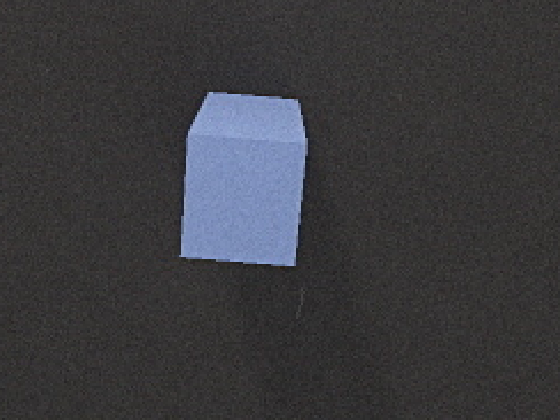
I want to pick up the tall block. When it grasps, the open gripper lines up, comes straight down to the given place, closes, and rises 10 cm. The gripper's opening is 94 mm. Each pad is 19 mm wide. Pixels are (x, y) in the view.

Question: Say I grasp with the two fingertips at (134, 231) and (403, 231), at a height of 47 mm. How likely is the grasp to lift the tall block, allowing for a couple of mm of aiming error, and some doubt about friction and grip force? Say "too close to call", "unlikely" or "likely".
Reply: too close to call
